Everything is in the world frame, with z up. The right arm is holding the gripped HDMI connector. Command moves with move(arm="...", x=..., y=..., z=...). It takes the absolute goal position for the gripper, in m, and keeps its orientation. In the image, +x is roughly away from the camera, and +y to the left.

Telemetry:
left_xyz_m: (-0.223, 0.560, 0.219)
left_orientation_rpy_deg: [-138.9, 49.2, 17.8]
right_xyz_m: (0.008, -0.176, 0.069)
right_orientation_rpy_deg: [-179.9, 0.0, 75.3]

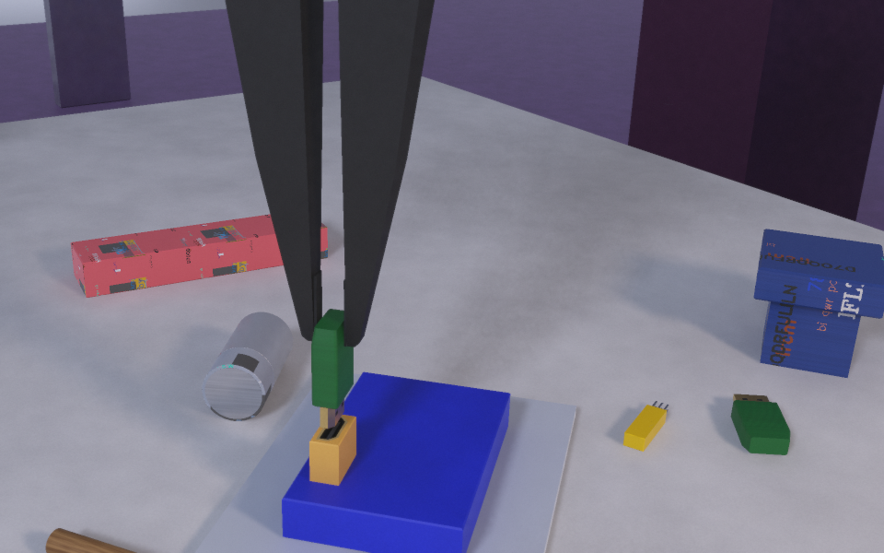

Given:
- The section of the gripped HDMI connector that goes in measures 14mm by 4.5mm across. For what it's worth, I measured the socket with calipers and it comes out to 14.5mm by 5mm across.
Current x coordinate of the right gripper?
0.008
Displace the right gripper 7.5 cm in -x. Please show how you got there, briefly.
Now at (0.008, -0.176, 0.069)
Move by (-0.075, 0.000, 0.000)
x: 0.008 - 0.075 = -0.067
y: -0.176 + 0.000 = -0.176
z: 0.069 + 0.000 = 0.069
So: move(arm="right", x=-0.067, y=-0.176, z=0.069)
